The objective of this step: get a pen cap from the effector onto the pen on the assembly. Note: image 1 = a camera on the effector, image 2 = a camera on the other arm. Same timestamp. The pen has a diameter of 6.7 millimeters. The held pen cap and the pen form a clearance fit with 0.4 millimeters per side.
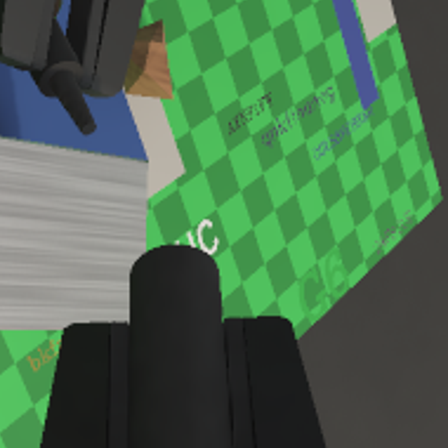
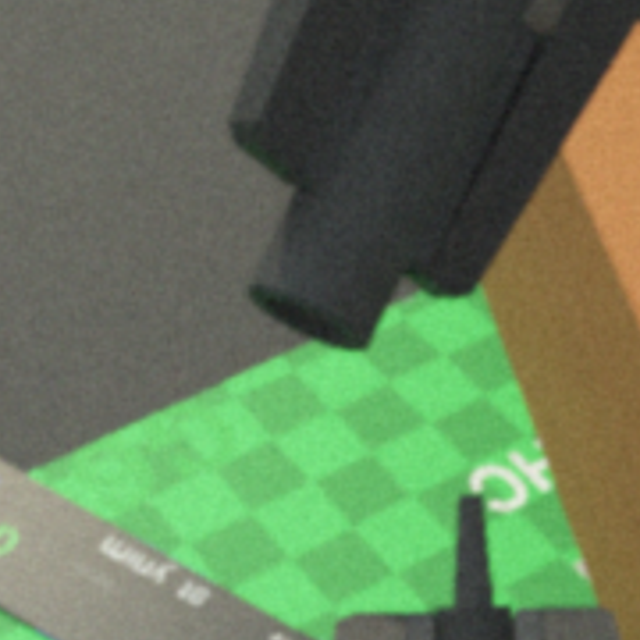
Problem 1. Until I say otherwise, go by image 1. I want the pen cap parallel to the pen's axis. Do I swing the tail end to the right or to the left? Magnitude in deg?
Right, 19°
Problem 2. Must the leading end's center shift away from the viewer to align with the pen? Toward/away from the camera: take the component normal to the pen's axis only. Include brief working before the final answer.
Image 1: leading end at (174, 274), pen at (88, 129)
Image 2: leading end at (306, 321), pen at (470, 494)
Let g be the gap along the axis, d the offset away from image 1's camera, and s the offset to the right in image 1
s ≈ 0.4 mm
In image 1 it looks 20.9 mm out along the axis: 0.8 g + 0.6 d = 20.9
In image 2 it looks -13.2 mm across the axis (right is positive): -0.88 d - 0.47 s = -13.2
Solving: g = 15.0 mm, d = 14.8 mm
Final answer: No
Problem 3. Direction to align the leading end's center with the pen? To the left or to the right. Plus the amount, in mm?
Left, 0.4 mm
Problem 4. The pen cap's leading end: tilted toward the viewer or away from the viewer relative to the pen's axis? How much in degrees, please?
Away, 20°
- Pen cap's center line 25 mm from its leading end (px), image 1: (180, 436)
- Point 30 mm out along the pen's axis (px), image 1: (199, 327)
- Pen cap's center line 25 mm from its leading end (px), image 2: (432, 57)
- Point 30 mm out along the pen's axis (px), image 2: (459, 110)
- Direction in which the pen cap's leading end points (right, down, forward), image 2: [-0.42, 0.90, -0.09]
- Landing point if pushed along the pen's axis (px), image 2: (311, 504)
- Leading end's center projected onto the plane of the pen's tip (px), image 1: (125, 186)
